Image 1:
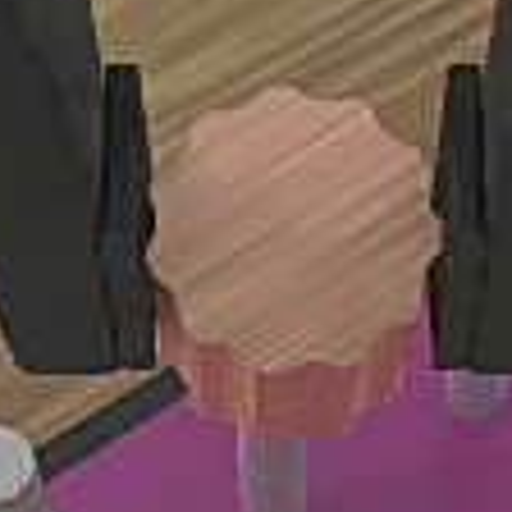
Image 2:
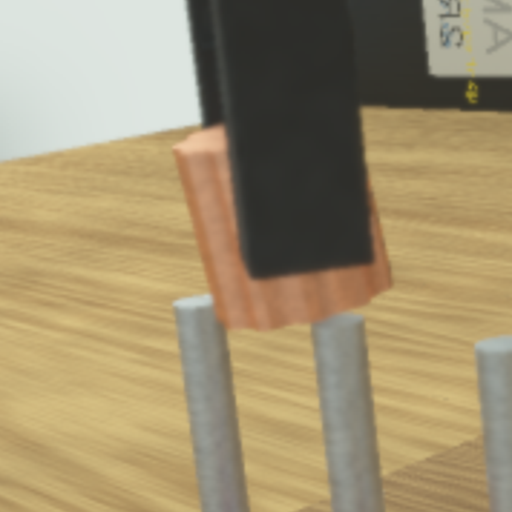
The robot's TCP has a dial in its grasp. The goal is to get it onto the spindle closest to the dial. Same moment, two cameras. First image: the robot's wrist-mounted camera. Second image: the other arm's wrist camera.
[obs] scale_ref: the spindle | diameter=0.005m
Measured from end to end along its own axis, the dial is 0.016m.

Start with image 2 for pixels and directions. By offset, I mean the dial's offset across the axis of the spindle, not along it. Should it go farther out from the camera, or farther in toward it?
Farther out from the camera, 2 mm.
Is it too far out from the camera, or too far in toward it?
Too far in toward the camera, 2 mm.
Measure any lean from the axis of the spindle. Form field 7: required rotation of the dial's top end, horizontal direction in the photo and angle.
Right, 7°
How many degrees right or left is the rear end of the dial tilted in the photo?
7° left.
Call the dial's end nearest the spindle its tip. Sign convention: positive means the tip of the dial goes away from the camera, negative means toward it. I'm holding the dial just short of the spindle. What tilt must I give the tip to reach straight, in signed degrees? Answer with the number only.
-2
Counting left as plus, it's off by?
3 mm
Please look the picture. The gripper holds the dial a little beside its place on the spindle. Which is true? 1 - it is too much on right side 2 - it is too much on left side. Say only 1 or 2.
2
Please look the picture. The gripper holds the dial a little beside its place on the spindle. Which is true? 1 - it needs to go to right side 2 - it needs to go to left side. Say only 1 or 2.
1
